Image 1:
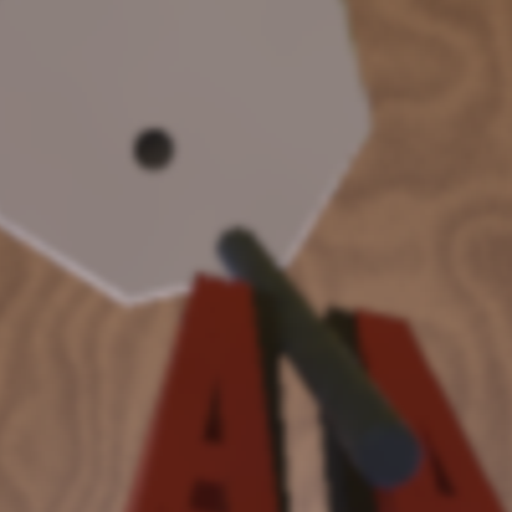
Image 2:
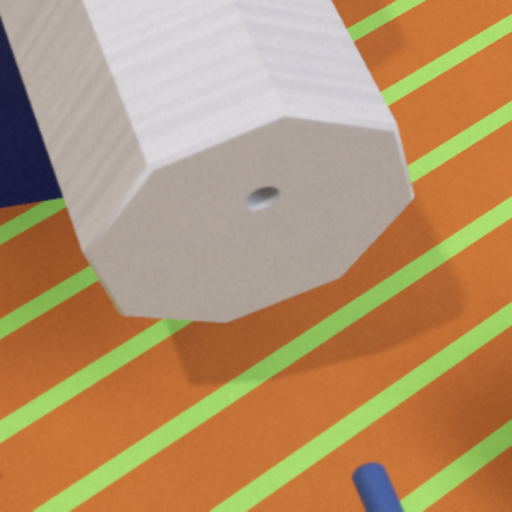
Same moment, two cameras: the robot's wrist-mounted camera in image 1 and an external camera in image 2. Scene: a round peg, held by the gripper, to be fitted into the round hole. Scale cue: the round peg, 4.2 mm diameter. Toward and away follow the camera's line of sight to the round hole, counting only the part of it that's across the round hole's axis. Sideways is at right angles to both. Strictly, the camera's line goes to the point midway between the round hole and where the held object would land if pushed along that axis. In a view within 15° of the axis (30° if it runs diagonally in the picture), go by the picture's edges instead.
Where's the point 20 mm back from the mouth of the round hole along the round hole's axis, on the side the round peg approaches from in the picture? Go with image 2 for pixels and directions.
[314, 316]
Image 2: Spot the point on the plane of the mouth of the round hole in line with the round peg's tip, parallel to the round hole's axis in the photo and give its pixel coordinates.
[247, 198]
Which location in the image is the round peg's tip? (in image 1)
[236, 247]
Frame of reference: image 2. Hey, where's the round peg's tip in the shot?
[366, 468]
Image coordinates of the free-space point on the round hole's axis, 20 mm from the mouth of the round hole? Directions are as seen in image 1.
[179, 186]
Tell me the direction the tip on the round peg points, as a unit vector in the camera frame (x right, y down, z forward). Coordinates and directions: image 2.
[-0.22, -0.77, 0.60]
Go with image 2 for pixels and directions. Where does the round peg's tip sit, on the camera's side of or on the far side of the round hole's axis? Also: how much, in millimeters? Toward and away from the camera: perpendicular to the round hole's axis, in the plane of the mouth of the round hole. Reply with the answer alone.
1.3 mm to the camera's side
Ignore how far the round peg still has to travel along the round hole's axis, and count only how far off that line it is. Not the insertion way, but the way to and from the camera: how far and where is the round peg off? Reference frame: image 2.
1.3 mm too close to the camera
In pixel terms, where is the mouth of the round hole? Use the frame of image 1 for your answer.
[153, 149]
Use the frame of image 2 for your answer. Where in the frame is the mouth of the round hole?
[262, 198]
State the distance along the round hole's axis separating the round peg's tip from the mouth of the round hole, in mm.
42.5
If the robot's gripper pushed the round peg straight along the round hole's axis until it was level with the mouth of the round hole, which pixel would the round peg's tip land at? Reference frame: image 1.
[171, 156]
